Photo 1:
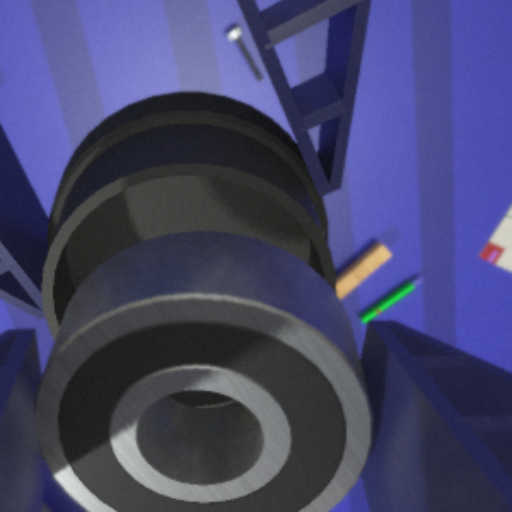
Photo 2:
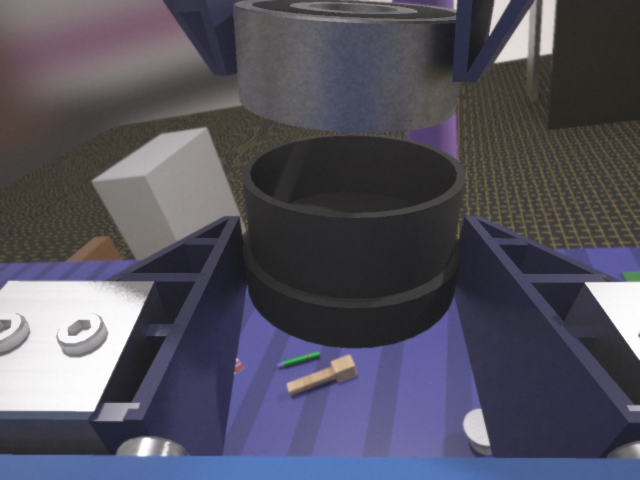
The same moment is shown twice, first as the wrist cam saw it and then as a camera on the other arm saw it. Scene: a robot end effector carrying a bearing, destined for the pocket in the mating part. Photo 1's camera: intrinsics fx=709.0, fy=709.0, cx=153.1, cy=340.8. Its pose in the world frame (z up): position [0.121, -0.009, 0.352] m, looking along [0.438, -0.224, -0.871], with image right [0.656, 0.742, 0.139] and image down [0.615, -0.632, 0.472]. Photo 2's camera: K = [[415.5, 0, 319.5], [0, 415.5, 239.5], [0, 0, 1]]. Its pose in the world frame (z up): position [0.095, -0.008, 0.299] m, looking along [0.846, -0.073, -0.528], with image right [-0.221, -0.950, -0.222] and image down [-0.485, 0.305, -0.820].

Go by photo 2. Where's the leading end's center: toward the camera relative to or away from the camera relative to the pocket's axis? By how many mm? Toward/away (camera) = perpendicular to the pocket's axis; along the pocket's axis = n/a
Away, 2.1 mm
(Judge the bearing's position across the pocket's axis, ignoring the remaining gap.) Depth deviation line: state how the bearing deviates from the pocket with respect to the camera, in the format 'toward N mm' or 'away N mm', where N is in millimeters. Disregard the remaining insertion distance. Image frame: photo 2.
away 2.1 mm
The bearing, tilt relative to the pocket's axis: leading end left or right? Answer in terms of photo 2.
Left
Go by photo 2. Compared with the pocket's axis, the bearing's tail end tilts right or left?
Right
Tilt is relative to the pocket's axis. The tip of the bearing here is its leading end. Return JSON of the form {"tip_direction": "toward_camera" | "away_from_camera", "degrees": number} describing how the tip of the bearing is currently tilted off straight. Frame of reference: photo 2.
{"tip_direction": "away_from_camera", "degrees": 2.0}
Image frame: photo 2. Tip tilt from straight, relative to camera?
2.0° away from the camera.
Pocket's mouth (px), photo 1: (187,303)
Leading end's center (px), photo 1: (204,364)
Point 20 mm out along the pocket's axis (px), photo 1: (189,402)
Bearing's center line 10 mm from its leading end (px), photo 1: (200,419)
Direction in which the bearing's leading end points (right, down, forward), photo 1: [0.10, -0.57, 0.82]
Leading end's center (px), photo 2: (346,97)
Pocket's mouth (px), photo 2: (351,166)
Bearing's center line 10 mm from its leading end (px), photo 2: (351,31)
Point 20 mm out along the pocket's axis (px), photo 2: (354,41)
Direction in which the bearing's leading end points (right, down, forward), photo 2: [-0.04, 0.83, 0.55]
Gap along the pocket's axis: 11.4 mm
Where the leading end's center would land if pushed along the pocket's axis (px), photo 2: (345,162)
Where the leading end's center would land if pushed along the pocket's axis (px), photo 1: (201,313)
